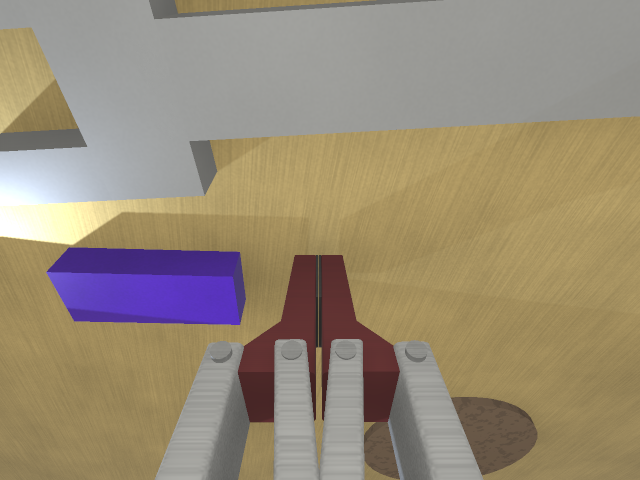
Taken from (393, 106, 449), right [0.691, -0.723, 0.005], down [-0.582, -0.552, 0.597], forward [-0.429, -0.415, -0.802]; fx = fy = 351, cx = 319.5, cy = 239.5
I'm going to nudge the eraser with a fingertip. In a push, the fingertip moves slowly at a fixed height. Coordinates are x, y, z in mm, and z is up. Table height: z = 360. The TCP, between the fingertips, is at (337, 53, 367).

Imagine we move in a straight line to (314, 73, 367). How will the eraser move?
It slides along with almost no turn.
